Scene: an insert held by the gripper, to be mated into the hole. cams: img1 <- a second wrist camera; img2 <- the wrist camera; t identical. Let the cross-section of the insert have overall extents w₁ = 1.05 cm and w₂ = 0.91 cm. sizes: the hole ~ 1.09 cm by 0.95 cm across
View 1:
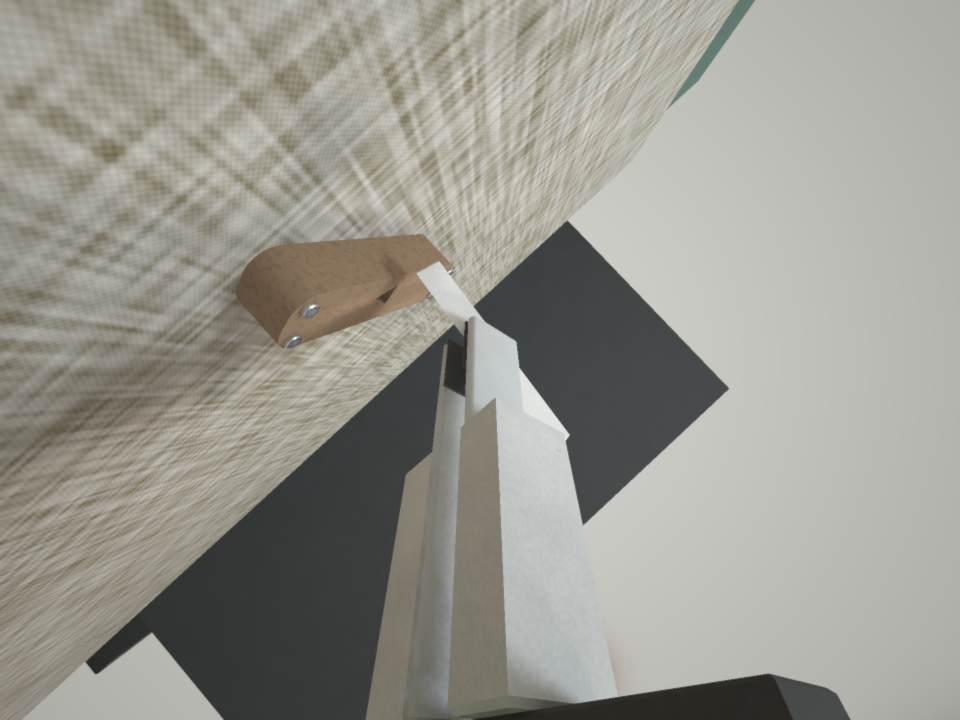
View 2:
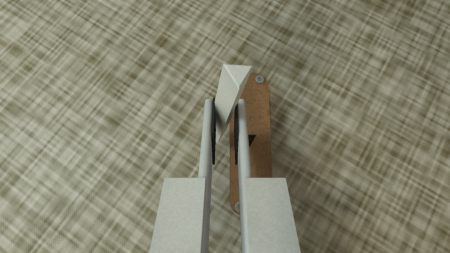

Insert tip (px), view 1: (424, 270)
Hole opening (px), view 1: (386, 295)
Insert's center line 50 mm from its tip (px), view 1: (508, 381)
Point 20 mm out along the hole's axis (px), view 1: (421, 334)
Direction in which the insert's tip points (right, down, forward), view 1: [-0.60, -0.80, -0.01]
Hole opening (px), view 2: (247, 139)
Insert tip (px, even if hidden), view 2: (217, 134)
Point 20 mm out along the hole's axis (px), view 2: (250, 130)
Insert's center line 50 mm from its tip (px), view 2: (227, 103)
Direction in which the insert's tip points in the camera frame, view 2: [-0.12, 0.28, 0.95]
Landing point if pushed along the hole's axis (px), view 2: (217, 136)
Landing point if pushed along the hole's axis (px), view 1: (414, 259)
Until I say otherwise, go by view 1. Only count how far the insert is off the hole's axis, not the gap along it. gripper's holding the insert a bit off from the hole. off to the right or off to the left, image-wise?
to the right
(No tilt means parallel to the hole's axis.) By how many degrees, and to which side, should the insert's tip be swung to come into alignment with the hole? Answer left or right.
6 degrees, left
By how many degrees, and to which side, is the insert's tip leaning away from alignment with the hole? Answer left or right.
6 degrees, right
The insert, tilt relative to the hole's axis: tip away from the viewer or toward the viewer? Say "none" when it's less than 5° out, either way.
none
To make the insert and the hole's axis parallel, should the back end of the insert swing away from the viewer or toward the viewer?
Toward
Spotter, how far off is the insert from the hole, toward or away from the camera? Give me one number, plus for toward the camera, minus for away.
+8.2 mm
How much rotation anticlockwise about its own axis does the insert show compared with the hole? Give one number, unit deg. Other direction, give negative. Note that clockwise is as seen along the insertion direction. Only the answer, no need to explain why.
0
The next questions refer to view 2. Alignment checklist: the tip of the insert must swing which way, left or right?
right
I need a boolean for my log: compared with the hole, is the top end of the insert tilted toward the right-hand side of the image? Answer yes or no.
yes
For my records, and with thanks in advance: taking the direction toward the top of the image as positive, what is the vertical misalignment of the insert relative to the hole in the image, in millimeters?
+2.0 mm
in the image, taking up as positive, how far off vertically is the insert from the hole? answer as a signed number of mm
+2.0 mm
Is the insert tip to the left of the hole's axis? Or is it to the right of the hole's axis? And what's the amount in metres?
Left, 0.0185 m
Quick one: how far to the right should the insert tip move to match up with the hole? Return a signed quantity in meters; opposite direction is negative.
0.0185
